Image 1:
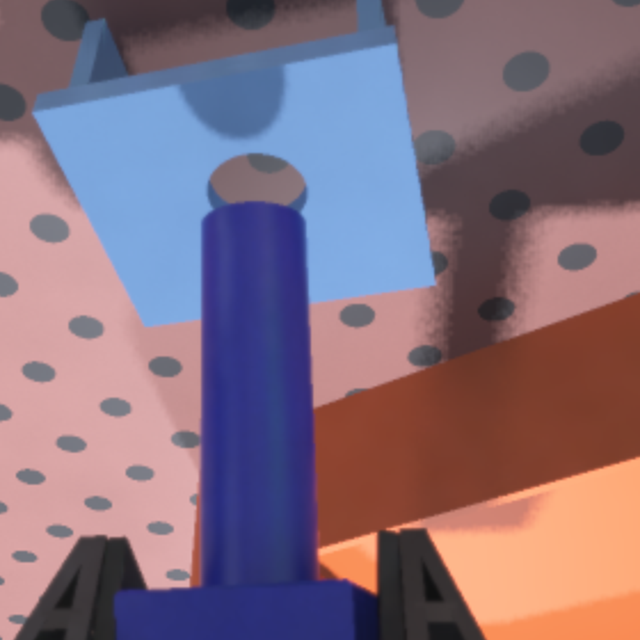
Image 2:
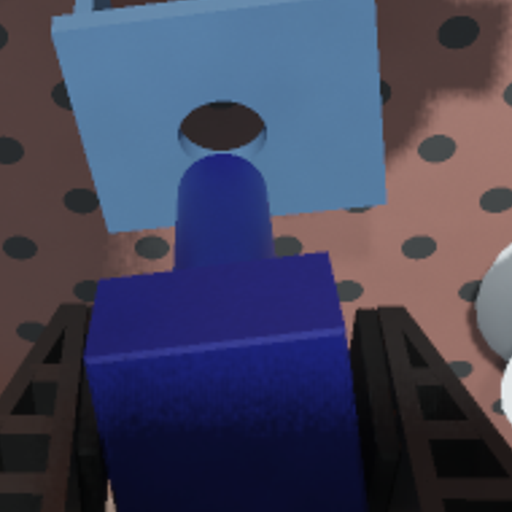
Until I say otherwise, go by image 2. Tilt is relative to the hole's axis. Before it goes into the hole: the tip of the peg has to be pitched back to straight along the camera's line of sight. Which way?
Toward the lens
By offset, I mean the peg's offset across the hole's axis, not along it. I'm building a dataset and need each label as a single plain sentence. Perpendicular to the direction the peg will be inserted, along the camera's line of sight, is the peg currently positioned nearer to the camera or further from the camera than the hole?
It is positioned further from the camera.
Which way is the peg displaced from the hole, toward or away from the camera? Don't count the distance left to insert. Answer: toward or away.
away
